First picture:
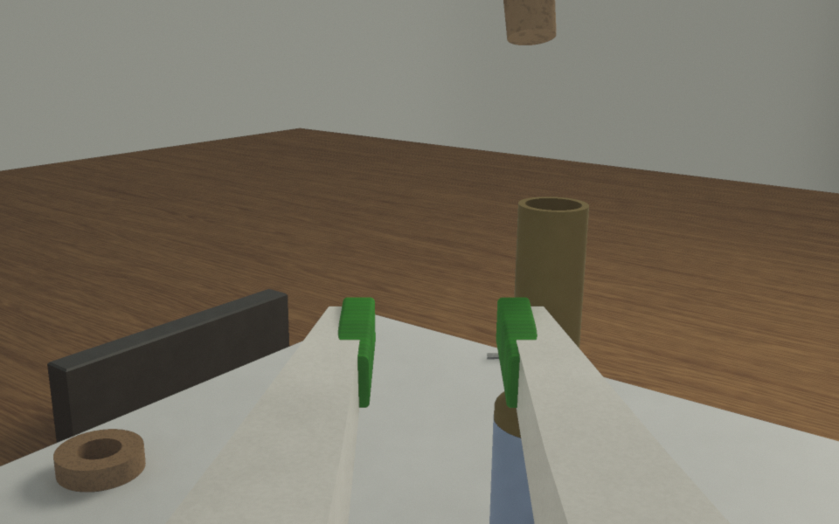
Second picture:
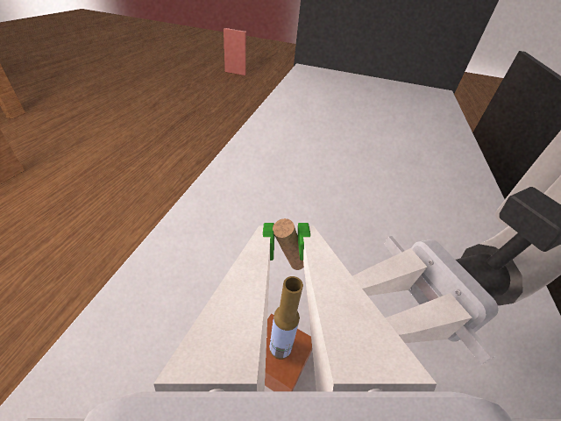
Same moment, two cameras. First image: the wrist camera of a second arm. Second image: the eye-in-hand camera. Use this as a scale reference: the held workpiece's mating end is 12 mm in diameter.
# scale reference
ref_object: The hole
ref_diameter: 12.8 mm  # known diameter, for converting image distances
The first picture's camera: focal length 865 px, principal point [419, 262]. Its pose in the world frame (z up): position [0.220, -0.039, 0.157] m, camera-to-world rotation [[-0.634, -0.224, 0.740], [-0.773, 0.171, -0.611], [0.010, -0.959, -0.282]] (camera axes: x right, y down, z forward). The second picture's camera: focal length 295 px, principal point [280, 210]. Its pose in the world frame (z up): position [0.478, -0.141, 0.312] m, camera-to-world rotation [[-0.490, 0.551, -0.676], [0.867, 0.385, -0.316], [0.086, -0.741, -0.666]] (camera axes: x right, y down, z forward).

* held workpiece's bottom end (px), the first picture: [531, 37]
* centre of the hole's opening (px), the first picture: [553, 204]
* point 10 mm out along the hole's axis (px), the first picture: [555, 160]
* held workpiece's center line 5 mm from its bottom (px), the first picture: [530, 14]
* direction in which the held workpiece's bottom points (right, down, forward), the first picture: [0.06, 0.99, -0.08]
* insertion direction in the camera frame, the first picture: [-0.01, 0.96, 0.28]
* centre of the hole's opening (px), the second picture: [293, 284]
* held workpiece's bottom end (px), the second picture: [298, 262]
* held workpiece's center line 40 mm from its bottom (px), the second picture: [285, 232]
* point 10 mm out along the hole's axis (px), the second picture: [294, 277]
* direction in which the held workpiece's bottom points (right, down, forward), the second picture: [0.23, 0.58, 0.78]
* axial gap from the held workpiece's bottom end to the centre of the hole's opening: 36 mm
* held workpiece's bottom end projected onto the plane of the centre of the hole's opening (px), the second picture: [292, 292]
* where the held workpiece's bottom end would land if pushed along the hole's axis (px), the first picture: [524, 200]
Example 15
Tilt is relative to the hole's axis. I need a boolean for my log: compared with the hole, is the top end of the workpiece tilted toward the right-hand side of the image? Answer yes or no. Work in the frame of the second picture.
no
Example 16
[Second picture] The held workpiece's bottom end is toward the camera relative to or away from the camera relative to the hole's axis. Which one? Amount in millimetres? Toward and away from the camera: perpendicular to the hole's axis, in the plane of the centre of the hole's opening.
toward, 7 mm
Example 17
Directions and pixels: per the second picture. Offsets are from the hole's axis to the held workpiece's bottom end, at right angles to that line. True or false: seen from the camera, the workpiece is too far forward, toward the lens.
True
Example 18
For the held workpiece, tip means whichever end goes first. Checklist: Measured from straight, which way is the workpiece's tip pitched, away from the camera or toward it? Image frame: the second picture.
The tip is pitched 15° away from the camera.
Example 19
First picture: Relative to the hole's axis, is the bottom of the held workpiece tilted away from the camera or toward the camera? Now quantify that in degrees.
toward, 21°
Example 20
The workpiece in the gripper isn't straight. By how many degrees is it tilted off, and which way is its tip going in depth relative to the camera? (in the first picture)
21°, tip toward the camera
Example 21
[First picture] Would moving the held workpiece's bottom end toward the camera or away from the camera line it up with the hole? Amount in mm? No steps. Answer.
toward, 3 mm
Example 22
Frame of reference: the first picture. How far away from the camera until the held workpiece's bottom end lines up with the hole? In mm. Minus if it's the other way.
-3
